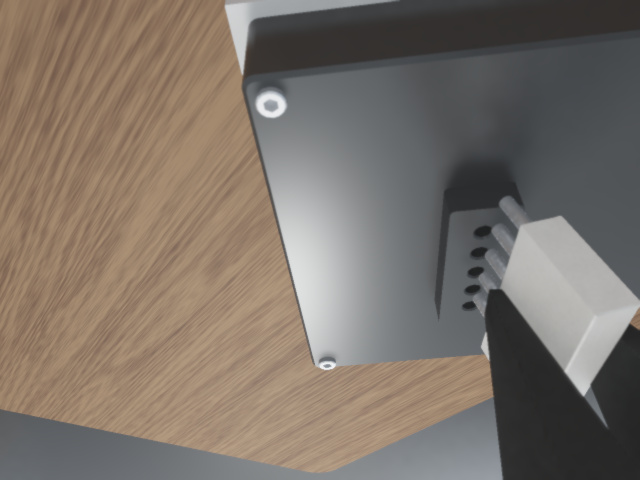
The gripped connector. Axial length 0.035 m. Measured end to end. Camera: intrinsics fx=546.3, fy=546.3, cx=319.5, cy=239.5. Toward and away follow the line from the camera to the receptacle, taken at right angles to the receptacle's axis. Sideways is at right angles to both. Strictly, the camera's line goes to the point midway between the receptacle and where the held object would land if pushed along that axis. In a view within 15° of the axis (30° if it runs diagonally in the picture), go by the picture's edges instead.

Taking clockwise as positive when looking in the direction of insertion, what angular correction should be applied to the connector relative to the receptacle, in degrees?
-6.3°
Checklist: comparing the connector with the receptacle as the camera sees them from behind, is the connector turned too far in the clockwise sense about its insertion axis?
Yes
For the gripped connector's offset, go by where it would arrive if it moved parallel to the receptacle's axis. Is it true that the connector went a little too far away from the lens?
No
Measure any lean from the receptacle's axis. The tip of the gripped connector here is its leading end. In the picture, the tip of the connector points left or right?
left
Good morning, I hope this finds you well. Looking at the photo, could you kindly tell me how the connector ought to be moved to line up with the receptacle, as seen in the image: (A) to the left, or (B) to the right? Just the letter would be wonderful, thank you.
A
